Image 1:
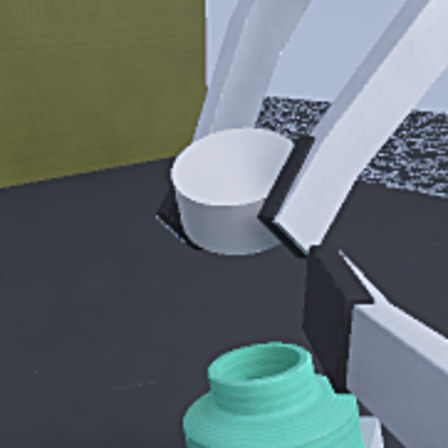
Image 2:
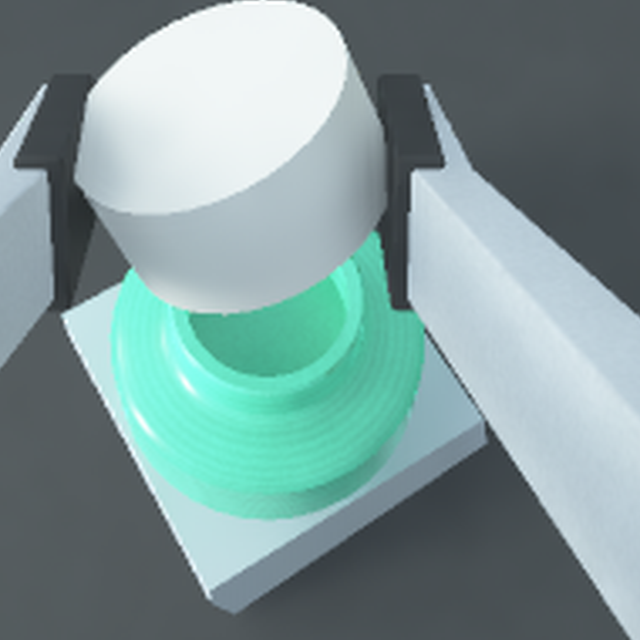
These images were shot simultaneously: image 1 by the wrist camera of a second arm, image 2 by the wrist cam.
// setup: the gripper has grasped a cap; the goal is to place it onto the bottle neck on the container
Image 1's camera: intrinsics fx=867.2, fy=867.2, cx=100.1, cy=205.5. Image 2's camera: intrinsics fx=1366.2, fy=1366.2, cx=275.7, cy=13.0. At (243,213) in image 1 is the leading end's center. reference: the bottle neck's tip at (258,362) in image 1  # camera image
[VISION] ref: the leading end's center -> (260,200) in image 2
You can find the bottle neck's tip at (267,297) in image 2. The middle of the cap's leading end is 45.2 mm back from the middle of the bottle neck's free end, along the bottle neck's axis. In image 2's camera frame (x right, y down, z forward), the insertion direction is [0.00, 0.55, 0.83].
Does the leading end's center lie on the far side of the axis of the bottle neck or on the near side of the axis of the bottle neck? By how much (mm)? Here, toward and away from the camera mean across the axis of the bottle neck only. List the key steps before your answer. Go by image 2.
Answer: Image 2: leading end at (260,200), bottle neck at (267,297)
Image 1: leading end at (243,213), bottle neck at (258,362)
Let g be the gap along the axis, d the offset away from image 2's camera, and s the offset to the right in image 2
s ≈ -0.7 mm
In image 2 it looks 12.2 mm out along the axis: 0.37 g + 0.93 d = 12.2
In image 1 it looks 43.1 mm out along the axis: 0.93 g - 0.25 d + 0.27 s = 43.1
Solving: g = 45.2 mm, d = -4.9 mm
Final answer: Near side, 4.9 mm
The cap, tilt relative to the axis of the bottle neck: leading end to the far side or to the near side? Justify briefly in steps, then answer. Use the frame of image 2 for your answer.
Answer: Leading end at (260,200)
10 mm back along its center line: (230,146)
If it were straight, that would be at (259,163)
The difference has a component of 22.5 px to the far side
At about 7.25 px/mm, that's 22.5 / 7.25 = 3.1 mm
Its rear end leans asin(3.1 / 10) = 18° that way, so its leading end points to the near side
Final answer: Near side
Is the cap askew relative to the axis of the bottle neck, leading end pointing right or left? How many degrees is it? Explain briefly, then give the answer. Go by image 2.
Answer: Leading end at (260,200)
10 mm back along its center line: (230,146)
If it were straight, that would be at (259,163)
The difference has a component of 28.7 px left
At about 8.15 px/mm, that's 28.7 / 8.15 = 3.5 mm
Its rear end leans asin(3.5 / 10) = 20° that way, so its leading end points right
Final answer: Right, 20 deg
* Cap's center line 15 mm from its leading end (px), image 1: (236,174)
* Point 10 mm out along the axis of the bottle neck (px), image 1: (252,331)
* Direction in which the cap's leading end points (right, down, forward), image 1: [0.23, 0.77, 0.60]
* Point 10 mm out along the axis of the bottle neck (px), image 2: (266,272)
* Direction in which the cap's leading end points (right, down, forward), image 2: [0.36, 0.74, 0.57]
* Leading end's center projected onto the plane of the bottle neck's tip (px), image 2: (263,327)
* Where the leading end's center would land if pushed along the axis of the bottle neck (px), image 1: (271,356)
